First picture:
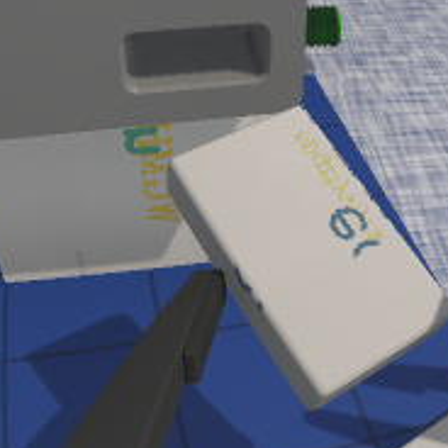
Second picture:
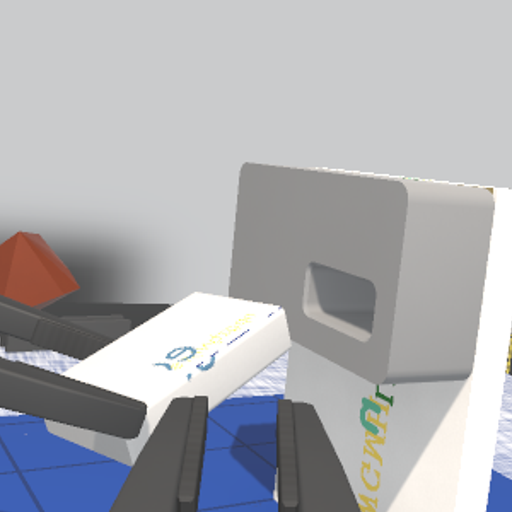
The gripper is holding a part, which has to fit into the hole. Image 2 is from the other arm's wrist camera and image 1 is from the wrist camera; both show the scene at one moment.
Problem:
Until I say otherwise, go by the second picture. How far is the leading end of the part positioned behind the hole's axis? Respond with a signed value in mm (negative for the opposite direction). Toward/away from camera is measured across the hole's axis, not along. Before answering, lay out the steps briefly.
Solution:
The second picture: tip at (242, 318), hole at (336, 299)
The first picture: tip at (233, 145), hole at (196, 58)
Let g be the gap along the axis, d the offset away from the second picture's camera, and s the offset downward in the second picture
s ≈ 4.7 mm
In the second picture it looks 22.8 mm out along the axis: 0.84 g + 0.54 d - 0.01 s = 22.8
In the first picture it looks 3.8 mm across the axis (right is positive): -1.0 d + 0.09 s = 3.8
Solving: g = 29.4 mm, d = -3.4 mm
Answer: -3.4

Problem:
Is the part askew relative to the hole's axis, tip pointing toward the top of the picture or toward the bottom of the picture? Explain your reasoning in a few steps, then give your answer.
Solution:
Tip at (242, 318)
30 mm back along its center line: (153, 379)
If it were straight, that would be at (122, 319)
The difference has a component of 58.1 px toward the bottom of the picture
At about 4.54 px/mm, that's 58.1 / 4.54 = 12.8 mm
Its rear end leans asin(12.8 / 30) = 25° that way, so its tip points toward the top of the picture
Answer: up

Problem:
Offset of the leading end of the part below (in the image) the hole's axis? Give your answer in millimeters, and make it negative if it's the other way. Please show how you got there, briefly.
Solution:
Tip at (242, 318), hole at (336, 299)
Gap along the axis ≈ 29.4 mm
Pushed straight in, it lands at (344, 317)
Its miss has a component of 18.1 px toward the bottom of the picture
Scale that way ≈ 3.84 px/mm
Offset = 18.1 / 3.84 = 4.7 mm
Answer: 4.7

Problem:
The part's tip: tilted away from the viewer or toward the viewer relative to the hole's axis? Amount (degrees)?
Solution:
away, 19°

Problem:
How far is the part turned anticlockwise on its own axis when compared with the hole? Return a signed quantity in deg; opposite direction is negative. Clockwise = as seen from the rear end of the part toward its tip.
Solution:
0
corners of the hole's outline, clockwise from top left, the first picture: (122, 37), (267, 26), (266, 79), (127, 91)
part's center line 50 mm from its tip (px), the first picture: (385, 362)
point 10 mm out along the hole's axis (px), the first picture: (200, 80)
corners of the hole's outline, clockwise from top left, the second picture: (308, 263), (375, 285), (368, 340), (303, 311)
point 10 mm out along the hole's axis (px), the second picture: (303, 299)
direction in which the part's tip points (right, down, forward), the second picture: [0.65, -0.38, 0.66]
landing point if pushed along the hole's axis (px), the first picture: (216, 72)

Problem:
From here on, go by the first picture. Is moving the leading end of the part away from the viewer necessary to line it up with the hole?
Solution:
no

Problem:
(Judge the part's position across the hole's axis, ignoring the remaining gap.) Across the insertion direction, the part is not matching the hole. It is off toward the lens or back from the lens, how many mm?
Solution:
Back from the lens, 4.5 mm.
